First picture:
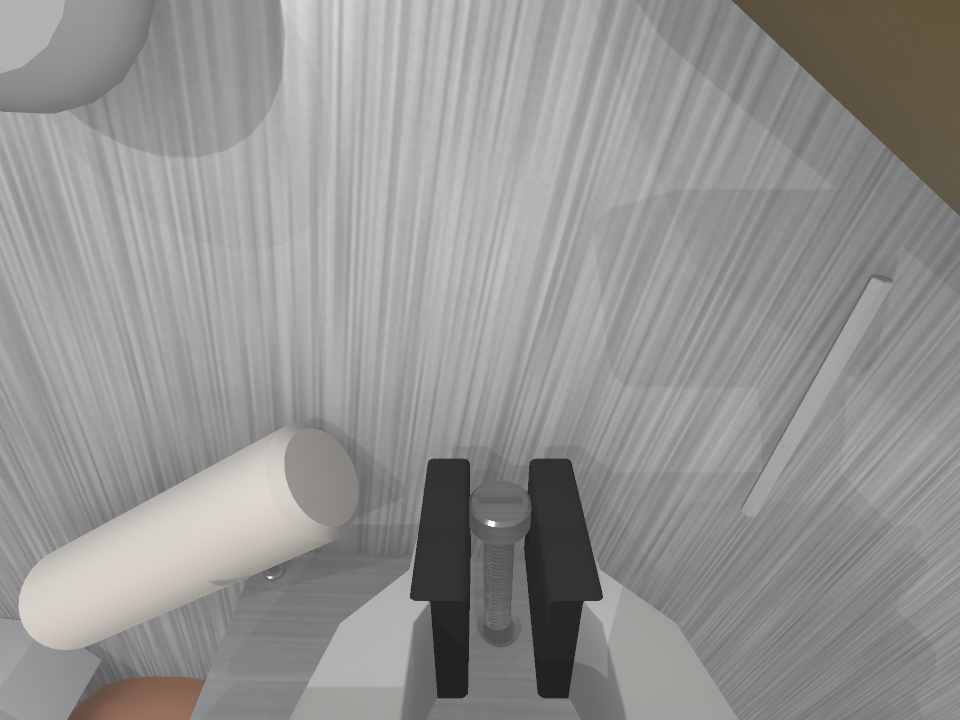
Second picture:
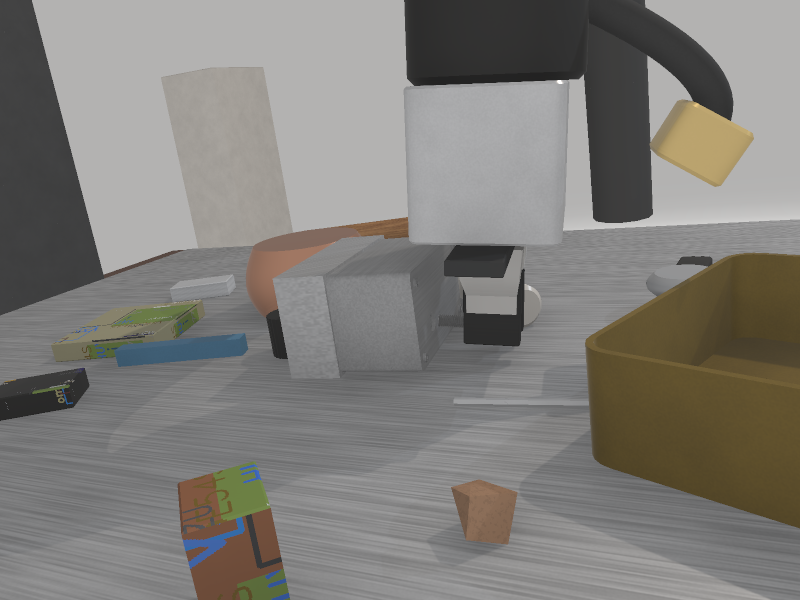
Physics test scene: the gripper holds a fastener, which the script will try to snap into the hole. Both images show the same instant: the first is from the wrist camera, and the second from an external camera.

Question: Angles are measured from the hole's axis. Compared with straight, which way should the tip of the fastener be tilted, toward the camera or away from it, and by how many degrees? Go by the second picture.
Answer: Away from the camera, 5.1°
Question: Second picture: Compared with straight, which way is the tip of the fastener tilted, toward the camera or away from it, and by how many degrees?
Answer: Toward the camera, 5.1°
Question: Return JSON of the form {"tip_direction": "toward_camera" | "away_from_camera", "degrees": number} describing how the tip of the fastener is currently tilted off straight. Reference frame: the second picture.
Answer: {"tip_direction": "toward_camera", "degrees": 5.1}
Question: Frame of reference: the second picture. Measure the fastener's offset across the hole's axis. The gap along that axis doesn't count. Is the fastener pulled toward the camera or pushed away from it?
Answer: pushed
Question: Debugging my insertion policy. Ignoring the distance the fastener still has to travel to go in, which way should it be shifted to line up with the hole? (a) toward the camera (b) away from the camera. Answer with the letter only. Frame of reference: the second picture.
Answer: a
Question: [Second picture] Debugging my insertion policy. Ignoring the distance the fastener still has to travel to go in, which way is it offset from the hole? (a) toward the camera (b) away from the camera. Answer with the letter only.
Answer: b
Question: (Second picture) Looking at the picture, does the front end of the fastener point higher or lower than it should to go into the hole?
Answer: higher
